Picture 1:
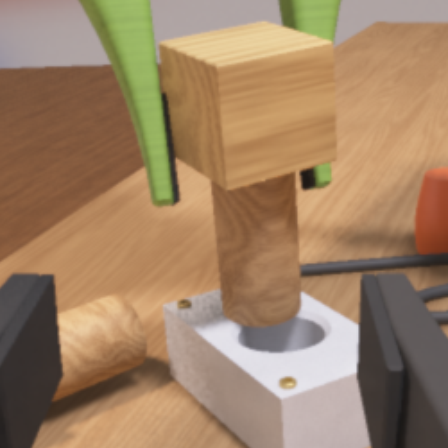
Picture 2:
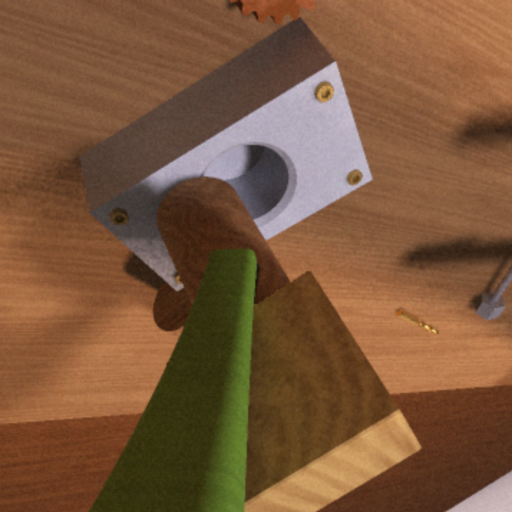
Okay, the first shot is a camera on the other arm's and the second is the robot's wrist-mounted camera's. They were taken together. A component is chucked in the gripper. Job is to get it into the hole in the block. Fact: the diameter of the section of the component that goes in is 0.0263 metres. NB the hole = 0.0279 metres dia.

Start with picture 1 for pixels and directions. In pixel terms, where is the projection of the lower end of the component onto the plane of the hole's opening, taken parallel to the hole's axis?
x=262, y=310
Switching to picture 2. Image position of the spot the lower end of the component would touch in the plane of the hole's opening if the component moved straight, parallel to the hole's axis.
x=198, y=211
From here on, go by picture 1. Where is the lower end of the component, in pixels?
x=262, y=306
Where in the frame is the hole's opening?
x=281, y=329
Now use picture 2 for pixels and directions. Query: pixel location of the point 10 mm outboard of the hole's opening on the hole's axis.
x=257, y=211
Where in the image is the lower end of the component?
x=199, y=214
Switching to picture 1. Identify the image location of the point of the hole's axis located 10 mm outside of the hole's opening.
x=279, y=300
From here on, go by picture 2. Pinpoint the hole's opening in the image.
x=247, y=190
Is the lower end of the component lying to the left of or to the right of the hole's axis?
left
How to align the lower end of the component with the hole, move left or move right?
right
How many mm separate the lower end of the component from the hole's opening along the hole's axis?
1.5 mm
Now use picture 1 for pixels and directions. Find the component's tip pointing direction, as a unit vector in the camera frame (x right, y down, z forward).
[0.06, 0.89, 0.46]
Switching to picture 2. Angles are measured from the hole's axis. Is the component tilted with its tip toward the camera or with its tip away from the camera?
It's tilted 2° with its tip toward the camera.
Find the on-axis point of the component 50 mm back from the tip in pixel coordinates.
x=264, y=339
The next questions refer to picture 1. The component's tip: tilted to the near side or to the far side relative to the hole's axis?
far side
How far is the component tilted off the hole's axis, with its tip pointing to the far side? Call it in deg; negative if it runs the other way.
6
